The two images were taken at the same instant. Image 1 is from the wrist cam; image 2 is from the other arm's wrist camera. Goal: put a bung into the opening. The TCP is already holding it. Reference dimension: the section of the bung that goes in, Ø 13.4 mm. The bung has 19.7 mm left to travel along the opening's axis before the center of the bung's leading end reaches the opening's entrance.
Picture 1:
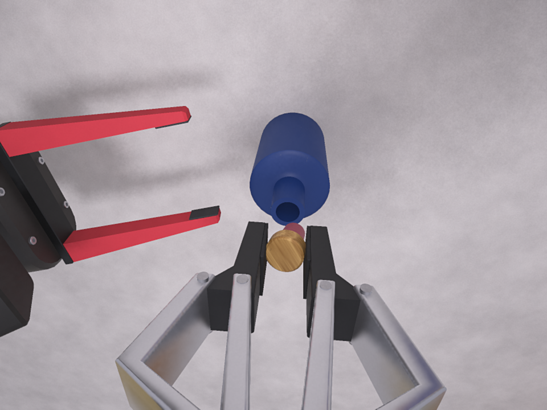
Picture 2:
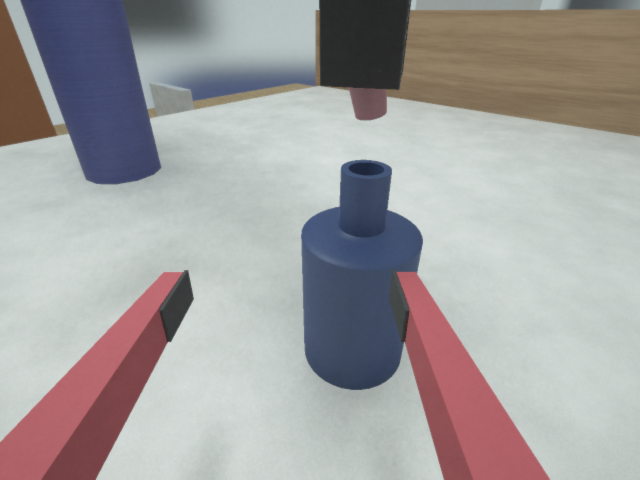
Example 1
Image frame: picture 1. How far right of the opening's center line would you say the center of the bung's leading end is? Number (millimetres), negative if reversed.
+4

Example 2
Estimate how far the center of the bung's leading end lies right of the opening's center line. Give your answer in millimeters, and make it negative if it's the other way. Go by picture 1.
+4

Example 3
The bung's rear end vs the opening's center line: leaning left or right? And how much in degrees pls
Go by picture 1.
10° left

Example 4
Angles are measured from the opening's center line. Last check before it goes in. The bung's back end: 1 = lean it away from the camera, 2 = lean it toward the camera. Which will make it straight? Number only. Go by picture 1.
1
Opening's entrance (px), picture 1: [287, 212]
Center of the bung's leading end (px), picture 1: [294, 232]
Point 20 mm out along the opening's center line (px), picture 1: [286, 232]
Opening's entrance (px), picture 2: [366, 168]
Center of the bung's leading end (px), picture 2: [370, 113]
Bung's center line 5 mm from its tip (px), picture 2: [369, 100]
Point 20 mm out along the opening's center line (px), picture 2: [370, 115]
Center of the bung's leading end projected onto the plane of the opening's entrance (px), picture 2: [366, 164]
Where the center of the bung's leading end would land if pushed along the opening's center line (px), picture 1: [294, 212]

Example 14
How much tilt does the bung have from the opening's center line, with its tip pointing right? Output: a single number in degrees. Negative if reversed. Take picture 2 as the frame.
+11

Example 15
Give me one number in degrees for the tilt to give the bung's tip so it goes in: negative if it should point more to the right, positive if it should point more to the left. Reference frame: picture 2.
+11°
